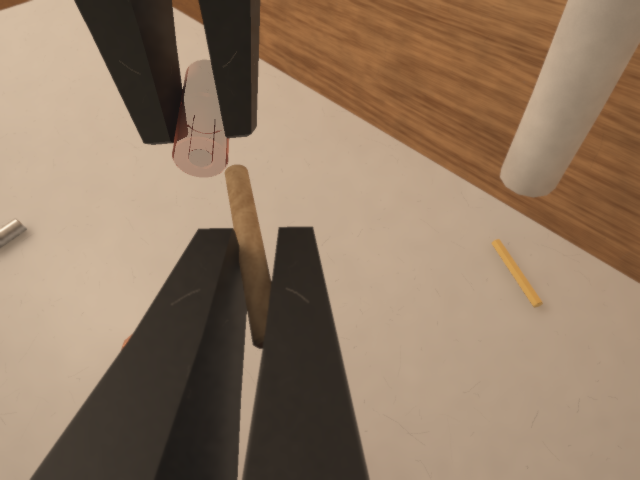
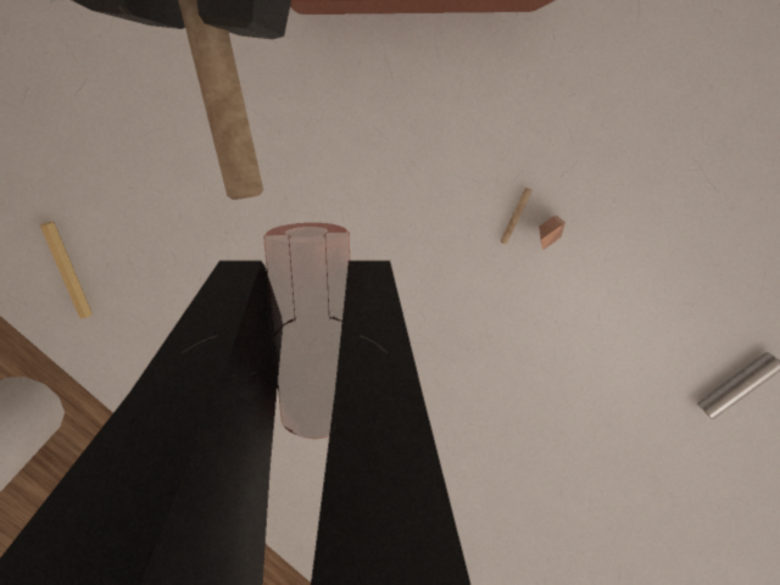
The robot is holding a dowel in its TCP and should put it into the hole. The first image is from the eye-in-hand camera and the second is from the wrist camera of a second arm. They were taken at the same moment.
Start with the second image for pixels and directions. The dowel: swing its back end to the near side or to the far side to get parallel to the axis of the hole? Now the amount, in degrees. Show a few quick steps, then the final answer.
If it were straight, the dowel would be seen about 80° from end-on
It's seen about 85° from end-on
Its back end leans 85 - 80 = 5° to the far side, so its tip points to the near side
=> 5° to the near side
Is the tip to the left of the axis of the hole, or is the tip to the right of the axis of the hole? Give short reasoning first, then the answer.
Tip at (246, 196), hole at (306, 231)
Gap along the axis ≈ 5.0 mm
Pushed straight in, it lands at (250, 232)
Its miss has a component of 56.6 px left
Scale that way ≈ 7.14 px/mm
Offset = 56.6 / 7.14 = 7.9 mm
=> left
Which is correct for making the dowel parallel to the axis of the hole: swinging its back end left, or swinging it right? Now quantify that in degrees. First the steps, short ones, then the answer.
Tip at (246, 196)
20 mm back along its center line: (209, 39)
If it were straight, that would be at (229, 36)
The difference has a component of 21.4 px left
At about 8.37 px/mm, that's 21.4 / 8.37 = 2.6 mm
Its back end leans asin(2.6 / 20) = 7° that way, so its tip points right
=> 7° right
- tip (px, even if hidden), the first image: (236, 171)
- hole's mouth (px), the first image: (200, 159)
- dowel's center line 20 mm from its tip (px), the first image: (250, 245)
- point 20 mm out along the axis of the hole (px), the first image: (193, 229)
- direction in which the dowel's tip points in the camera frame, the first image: [-0.25, -0.80, 0.55]
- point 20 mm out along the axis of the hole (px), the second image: (297, 80)
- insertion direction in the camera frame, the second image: [0.00, 0.94, 0.35]
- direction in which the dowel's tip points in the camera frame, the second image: [0.14, 0.94, 0.31]
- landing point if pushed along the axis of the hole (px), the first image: (236, 155)
